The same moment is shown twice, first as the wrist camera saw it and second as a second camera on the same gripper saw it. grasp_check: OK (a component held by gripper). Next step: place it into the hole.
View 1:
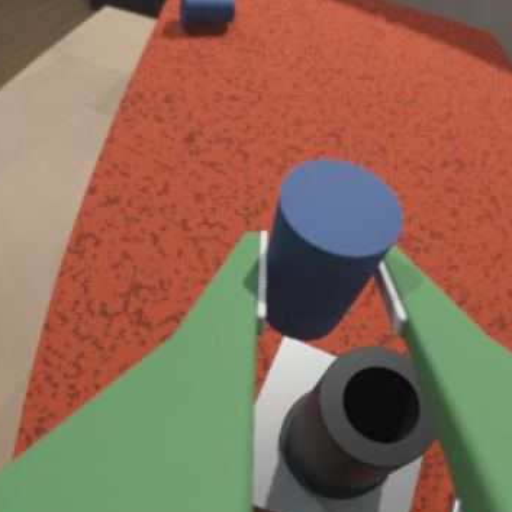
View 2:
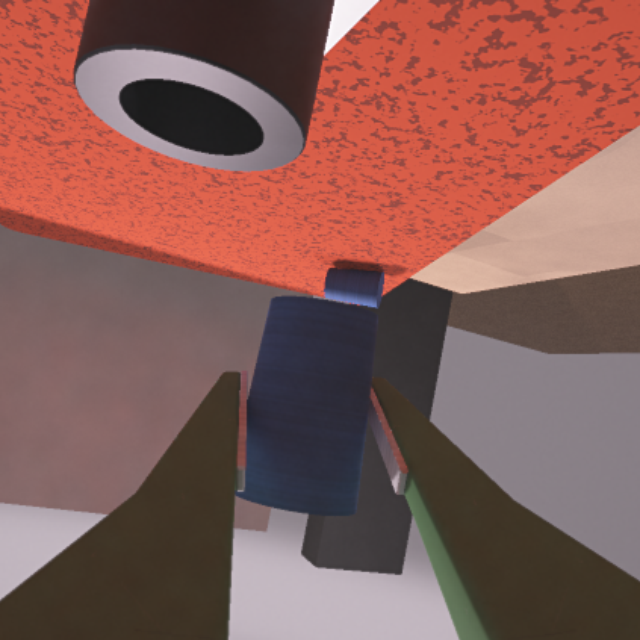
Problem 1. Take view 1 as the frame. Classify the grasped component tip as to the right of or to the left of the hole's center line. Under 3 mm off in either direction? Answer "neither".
Left
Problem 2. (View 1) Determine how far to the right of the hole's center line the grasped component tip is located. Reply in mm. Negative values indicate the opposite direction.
-26.8
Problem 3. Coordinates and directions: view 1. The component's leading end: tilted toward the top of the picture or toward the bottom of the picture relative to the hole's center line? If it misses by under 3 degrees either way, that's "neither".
neither
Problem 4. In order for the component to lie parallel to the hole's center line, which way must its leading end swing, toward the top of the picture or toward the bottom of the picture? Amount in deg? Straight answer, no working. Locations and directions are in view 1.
0 degrees
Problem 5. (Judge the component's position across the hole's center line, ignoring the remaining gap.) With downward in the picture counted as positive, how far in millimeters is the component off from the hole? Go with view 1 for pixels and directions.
-14.6 mm
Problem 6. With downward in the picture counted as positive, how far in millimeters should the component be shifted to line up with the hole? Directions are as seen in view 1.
+14.6 mm
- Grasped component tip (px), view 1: [301, 303]
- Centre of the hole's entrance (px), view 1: [382, 404]
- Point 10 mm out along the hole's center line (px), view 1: [398, 389]
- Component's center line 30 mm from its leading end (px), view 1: [337, 216]
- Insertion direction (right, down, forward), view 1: [-0.25, 0.63, 0.74]
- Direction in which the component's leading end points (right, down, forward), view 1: [-0.22, 0.63, 0.75]
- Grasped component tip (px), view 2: [324, 309]
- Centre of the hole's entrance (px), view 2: [192, 121]
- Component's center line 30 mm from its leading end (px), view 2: [295, 478]
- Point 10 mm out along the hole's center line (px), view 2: [179, 186]
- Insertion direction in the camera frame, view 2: [0.19, -0.98, 0.06]
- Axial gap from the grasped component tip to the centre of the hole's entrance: 20.9 mm
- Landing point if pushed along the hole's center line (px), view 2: [346, 195]
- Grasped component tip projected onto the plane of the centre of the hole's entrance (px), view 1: [281, 343]
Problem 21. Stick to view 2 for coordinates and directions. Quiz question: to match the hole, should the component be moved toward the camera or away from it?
Toward it
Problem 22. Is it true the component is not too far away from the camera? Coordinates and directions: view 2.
No
